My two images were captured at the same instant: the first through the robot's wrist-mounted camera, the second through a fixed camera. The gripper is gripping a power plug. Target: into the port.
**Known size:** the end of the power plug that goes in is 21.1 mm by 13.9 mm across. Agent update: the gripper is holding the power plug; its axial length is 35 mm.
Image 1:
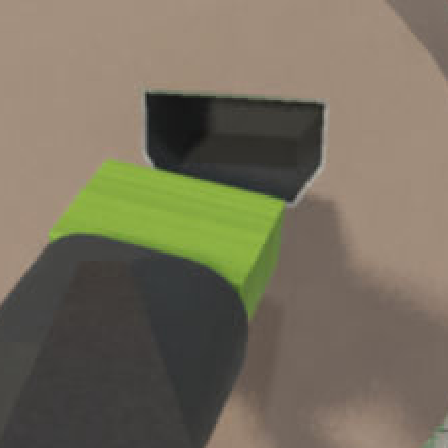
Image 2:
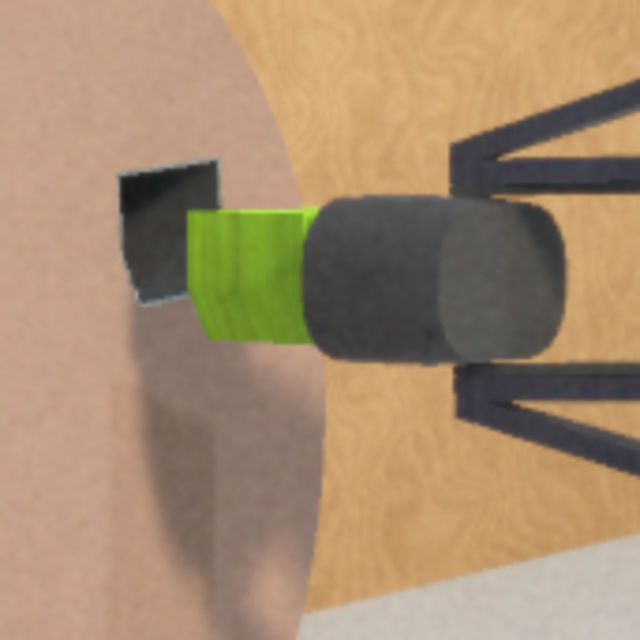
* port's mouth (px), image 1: [233, 149]
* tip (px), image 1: [191, 228]
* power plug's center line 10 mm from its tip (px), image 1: [162, 277]
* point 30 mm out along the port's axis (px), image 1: [203, 296]
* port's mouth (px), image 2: [172, 232]
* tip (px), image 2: [250, 273]
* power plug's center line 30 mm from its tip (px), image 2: [469, 281]
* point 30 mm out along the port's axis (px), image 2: [413, 232]
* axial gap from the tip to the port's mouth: 11.7 mm
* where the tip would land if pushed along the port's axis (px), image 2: [157, 272]
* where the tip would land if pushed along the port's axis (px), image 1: [204, 176]
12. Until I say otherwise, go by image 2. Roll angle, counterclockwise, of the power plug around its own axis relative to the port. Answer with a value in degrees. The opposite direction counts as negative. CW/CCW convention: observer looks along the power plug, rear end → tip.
-4
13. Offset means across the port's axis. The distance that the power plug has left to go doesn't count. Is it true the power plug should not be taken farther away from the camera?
No
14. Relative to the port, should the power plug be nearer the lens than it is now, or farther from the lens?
Farther
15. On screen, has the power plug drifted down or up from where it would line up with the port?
Down
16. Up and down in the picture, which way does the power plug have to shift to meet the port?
Up
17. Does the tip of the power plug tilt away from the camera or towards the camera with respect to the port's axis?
away
